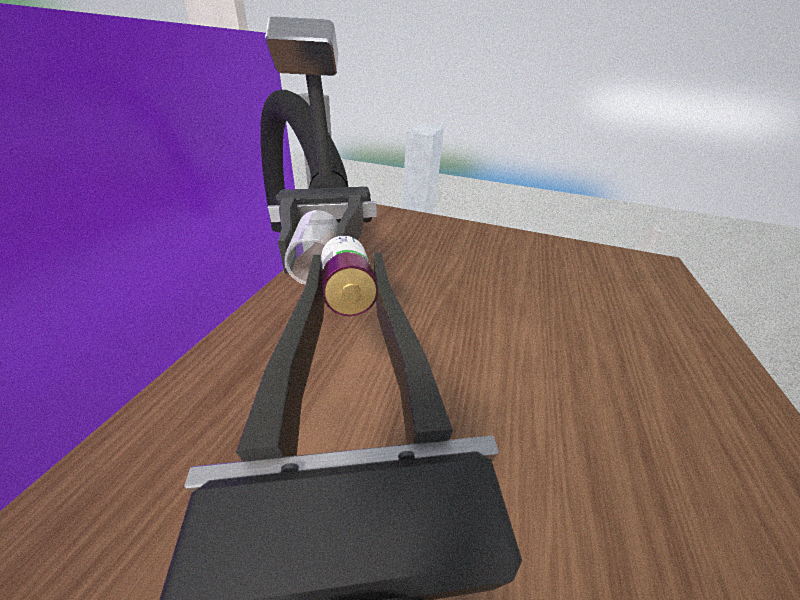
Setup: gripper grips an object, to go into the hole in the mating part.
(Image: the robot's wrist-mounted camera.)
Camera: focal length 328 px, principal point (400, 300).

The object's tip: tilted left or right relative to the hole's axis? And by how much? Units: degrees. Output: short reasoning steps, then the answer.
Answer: Tip at (343, 257)
50 mm back along its center line: (351, 292)
If it were straight, that would be at (342, 299)
The difference has a component of 7.5 px right
At about 2.17 px/mm, that's 7.5 / 2.17 = 3.5 mm
Its rear end leans asin(3.5 / 50) = 4° that way, so its tip points left
Answer: 4 deg left
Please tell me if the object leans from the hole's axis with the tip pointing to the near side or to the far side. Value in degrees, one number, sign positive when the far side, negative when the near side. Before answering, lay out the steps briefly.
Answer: Tip at (343, 257)
50 mm back along its center line: (351, 292)
If it were straight, that would be at (342, 299)
The difference has a component of 8.0 px to the near side
At about 1.87 px/mm, that's 8.0 / 1.87 = 4.3 mm
Its rear end leans asin(4.3 / 50) = 5° that way, so its tip points to the far side
Answer: 5
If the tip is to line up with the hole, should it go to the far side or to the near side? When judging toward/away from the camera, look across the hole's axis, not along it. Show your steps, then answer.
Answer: Tip at (343, 257), hole at (311, 263)
Gap along the axis ≈ 1.4 mm
Pushed straight in, it lands at (343, 256)
Its miss has a component of 12.6 px to the near side
Scale that way ≈ 1.53 px/mm
Offset = 12.6 / 1.53 = 8.2 mm
Answer: Far side
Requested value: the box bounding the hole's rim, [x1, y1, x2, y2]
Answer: [288, 242, 334, 283]
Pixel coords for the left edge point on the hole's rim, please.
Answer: (288, 259)
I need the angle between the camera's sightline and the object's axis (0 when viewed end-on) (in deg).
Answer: 19
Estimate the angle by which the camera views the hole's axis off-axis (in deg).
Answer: 25
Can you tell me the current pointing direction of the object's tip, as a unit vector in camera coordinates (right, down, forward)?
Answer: [-0.21, -0.44, 0.87]
